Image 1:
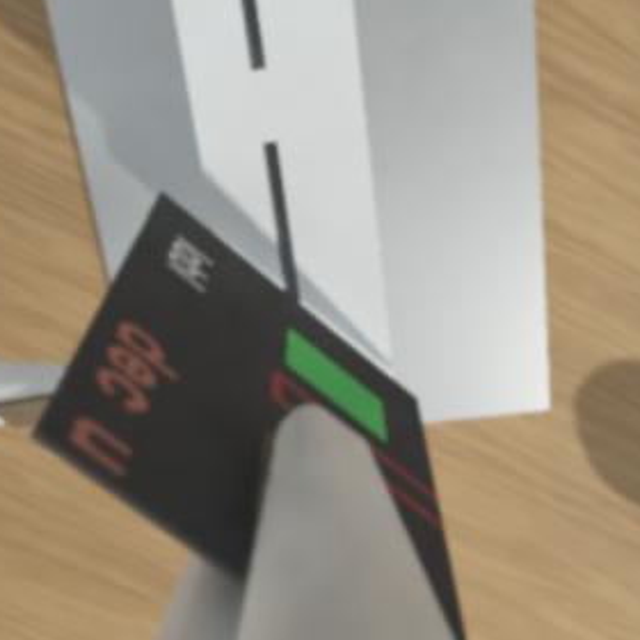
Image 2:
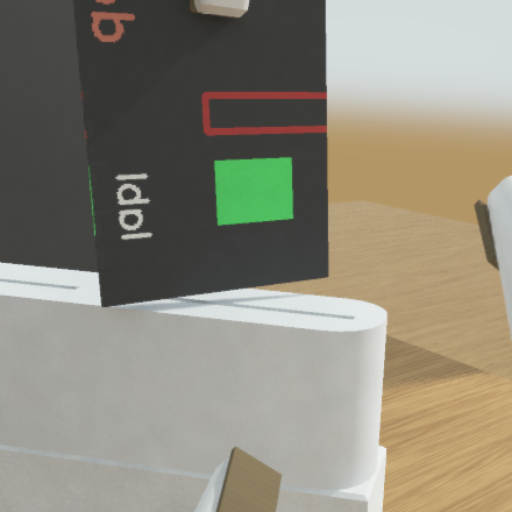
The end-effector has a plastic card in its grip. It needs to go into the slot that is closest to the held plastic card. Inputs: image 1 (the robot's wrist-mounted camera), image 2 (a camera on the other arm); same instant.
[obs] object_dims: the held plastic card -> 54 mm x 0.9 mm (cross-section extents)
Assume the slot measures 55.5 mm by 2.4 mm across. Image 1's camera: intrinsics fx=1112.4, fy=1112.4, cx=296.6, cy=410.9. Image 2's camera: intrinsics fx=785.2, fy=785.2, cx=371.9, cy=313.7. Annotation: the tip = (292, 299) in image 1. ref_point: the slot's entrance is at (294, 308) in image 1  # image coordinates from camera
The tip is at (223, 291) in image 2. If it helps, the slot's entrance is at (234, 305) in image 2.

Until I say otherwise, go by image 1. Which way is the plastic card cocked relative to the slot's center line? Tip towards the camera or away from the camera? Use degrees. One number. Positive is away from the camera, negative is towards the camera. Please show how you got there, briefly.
If it were straight, the plastic card would be seen about 22° from end-on
It's seen about 19° from end-on
Its back end leans 22 - 19 = 3° towards the camera, so its tip points away from the camera
Answer: 3
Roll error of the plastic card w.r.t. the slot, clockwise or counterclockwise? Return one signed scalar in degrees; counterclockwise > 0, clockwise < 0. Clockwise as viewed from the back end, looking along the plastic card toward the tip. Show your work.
Across its tip, its midline runs from (167, 197) to (409, 394)
Matched to the slot, that would run from (269, 141) to (313, 441)
So it's rolled about 42° counterclockwise
Answer: 42
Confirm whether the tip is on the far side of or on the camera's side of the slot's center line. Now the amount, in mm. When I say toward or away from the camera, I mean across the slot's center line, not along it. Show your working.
Image 1: tip at (292, 299), slot at (294, 308)
Image 2: tip at (223, 291), slot at (234, 305)
Let g be the gap along the axis, d the offset away from image 1's camera, and s the offset to the right in image 1
s ≈ -0.3 mm
In image 1 it looks -1.3 mm out along the axis: 0.39 g + 0.92 d = -1.3
In image 2 it looks 3.2 mm out along the axis: 0.96 g - 0.14 d + 0.25 s = 3.2
Solving: g = 3.0 mm, d = -2.7 mm
Answer: camera's side, 2.7 mm
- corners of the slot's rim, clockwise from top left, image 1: (261, 142), (277, 140), (322, 451), (309, 453)
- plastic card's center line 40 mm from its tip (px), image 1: (287, 401)
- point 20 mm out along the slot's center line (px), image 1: (291, 360)
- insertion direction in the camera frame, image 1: [0.02, -0.47, 0.88]
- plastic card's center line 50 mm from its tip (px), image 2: (212, 59)
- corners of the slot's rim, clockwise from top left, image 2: (117, 294), (122, 291), (355, 316), (353, 319)
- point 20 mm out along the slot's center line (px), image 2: (235, 218)
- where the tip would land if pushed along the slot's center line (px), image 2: (223, 303)
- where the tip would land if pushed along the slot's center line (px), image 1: (293, 292)
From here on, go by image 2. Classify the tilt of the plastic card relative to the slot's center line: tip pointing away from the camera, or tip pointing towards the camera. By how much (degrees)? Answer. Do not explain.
towards, 2°
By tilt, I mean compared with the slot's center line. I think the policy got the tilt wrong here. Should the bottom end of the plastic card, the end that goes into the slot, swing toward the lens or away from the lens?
away
